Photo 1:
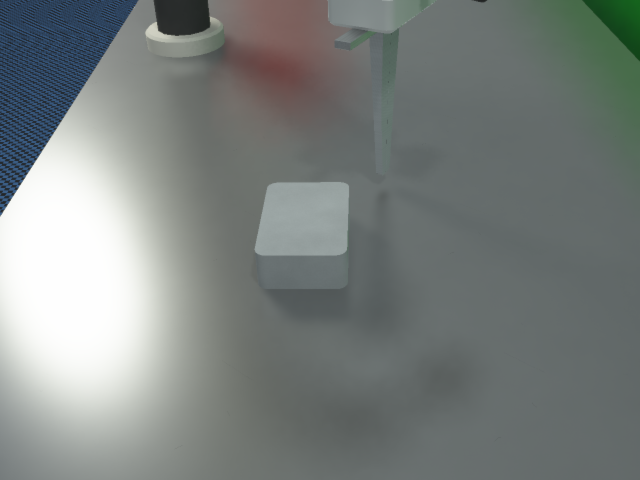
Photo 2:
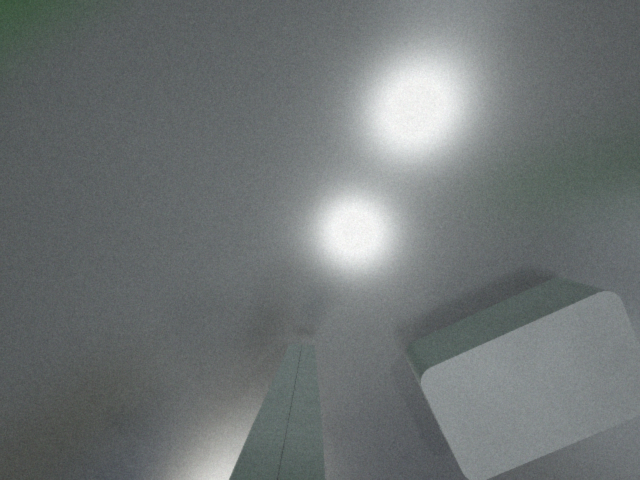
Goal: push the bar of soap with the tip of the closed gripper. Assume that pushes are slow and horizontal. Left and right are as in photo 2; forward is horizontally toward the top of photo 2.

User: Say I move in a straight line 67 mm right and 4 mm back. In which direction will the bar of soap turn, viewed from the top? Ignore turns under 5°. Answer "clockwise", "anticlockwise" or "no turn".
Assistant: no turn

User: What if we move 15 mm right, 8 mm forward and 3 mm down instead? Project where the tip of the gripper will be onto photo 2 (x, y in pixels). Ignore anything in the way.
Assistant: (331, 331)
